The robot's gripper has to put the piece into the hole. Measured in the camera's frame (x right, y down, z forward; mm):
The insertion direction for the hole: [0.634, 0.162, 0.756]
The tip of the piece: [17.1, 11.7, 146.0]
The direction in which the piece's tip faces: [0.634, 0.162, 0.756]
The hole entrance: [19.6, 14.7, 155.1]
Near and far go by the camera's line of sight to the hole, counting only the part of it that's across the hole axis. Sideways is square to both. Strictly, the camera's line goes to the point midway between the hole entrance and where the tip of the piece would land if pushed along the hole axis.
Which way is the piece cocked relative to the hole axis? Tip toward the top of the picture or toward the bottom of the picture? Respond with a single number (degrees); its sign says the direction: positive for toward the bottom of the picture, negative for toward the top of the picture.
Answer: 0
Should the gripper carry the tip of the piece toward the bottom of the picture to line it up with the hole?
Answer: Yes
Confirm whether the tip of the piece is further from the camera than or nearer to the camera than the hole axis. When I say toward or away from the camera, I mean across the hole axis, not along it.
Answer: Nearer
